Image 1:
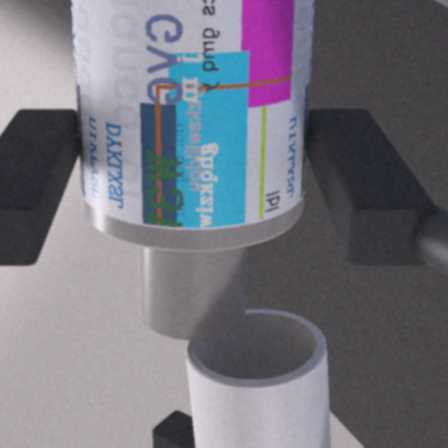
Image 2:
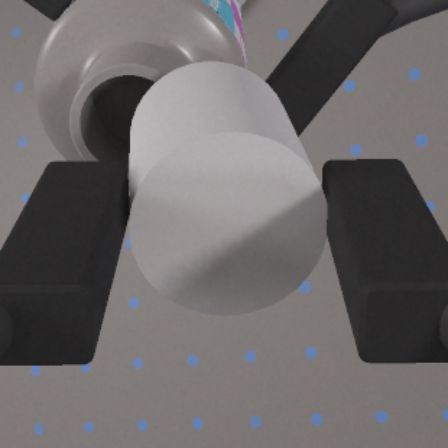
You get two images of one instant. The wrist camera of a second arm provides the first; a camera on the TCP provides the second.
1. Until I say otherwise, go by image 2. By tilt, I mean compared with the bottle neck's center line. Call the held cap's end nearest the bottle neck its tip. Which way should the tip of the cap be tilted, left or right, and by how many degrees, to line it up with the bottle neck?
Right, 5 degrees

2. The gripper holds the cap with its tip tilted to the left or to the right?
The tip is tilted to the left.

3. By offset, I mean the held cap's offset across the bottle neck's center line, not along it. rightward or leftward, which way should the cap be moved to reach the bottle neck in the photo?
leftward

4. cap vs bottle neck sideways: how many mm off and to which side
11.4 mm, right
